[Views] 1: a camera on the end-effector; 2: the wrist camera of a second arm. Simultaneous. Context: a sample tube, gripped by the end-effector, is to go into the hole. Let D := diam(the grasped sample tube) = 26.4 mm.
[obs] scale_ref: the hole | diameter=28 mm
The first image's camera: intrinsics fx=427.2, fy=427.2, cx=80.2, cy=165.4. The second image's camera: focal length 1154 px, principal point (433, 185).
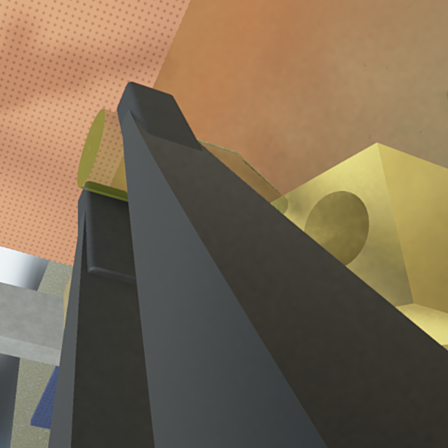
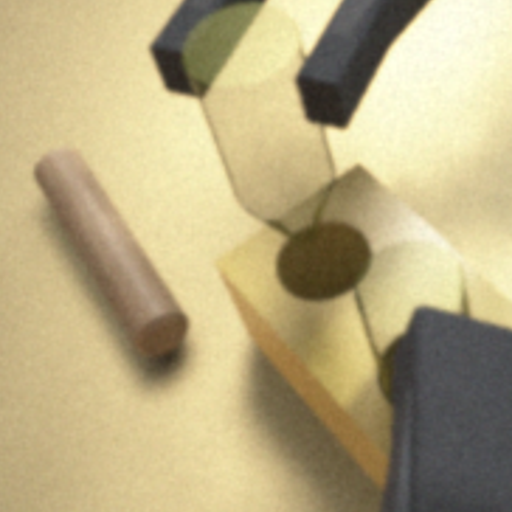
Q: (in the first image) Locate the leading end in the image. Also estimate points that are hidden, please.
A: (281, 206)
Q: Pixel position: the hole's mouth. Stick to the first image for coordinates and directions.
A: (333, 229)
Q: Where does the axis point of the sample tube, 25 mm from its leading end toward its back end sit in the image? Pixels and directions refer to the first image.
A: (217, 187)
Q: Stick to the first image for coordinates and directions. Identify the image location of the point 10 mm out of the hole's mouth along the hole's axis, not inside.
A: (309, 221)
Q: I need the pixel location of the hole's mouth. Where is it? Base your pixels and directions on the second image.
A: (323, 260)
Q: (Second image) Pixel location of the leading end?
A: (302, 234)
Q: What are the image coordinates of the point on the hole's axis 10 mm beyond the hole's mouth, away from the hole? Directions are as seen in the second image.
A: (316, 239)
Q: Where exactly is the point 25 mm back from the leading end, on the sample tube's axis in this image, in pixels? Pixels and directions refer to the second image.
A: (283, 175)
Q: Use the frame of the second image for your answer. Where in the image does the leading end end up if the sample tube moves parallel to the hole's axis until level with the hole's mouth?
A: (316, 273)
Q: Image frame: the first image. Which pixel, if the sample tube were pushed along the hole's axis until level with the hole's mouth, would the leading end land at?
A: (326, 220)
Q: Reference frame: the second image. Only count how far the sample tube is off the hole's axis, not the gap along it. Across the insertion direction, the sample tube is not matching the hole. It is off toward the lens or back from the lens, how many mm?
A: Toward the lens, 4 mm.
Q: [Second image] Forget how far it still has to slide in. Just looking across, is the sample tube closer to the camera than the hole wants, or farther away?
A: closer
